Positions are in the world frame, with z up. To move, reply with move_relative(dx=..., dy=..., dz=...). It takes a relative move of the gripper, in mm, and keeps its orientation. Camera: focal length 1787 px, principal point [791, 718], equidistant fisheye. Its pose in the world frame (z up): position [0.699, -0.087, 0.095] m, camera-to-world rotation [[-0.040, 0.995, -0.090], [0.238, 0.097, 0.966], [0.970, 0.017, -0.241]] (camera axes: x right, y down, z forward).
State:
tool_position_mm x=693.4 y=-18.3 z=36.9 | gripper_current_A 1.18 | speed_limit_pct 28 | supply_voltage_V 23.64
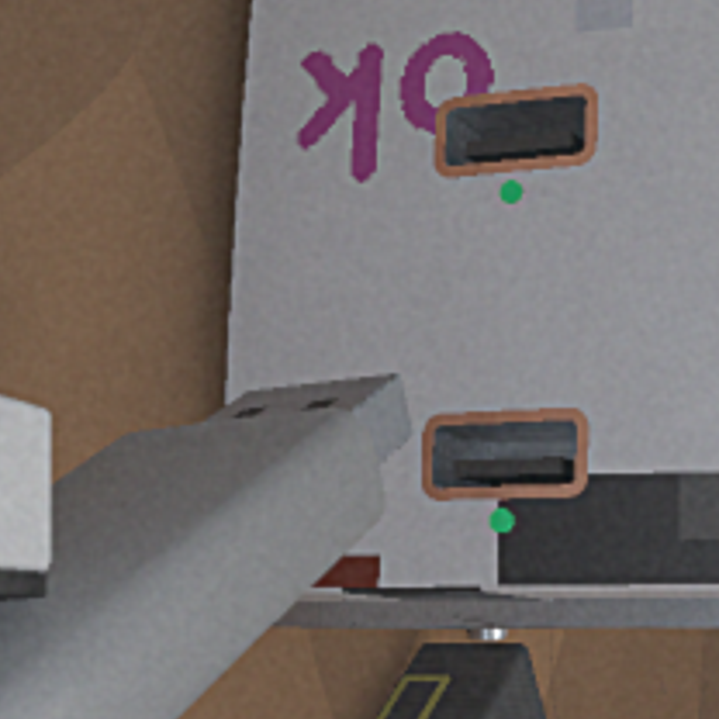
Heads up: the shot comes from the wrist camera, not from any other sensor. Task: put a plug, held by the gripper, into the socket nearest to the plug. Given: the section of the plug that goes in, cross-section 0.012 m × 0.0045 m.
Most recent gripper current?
1.18 A
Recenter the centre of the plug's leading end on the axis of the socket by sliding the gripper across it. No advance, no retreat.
move_relative(dx=-0.5, dy=-0.1, dz=1.0)
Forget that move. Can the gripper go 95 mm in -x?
move_relative(dx=-95.0, dy=0.0, dz=0.0)
